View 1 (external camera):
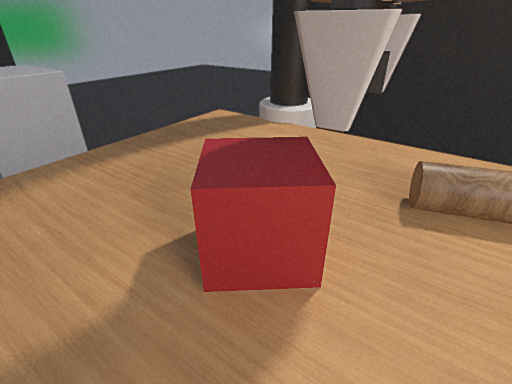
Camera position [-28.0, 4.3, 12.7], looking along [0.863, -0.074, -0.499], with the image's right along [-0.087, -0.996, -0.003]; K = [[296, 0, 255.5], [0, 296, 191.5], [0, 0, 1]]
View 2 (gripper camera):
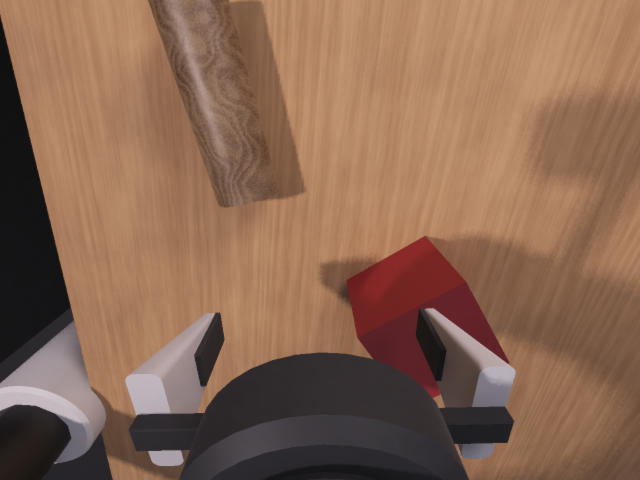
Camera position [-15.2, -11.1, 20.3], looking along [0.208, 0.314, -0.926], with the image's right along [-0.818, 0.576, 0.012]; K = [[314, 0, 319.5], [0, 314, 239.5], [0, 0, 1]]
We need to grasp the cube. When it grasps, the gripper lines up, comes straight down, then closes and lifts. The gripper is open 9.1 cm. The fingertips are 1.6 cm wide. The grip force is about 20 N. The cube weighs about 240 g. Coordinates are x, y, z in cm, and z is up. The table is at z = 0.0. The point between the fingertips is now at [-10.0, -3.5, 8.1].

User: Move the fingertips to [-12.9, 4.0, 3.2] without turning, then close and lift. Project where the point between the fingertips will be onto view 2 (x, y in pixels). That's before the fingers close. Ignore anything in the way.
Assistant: [418, 332]

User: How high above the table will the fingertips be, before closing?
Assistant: 3.2 cm

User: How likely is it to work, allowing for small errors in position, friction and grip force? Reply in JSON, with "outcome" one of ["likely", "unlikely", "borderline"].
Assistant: {"outcome": "likely"}
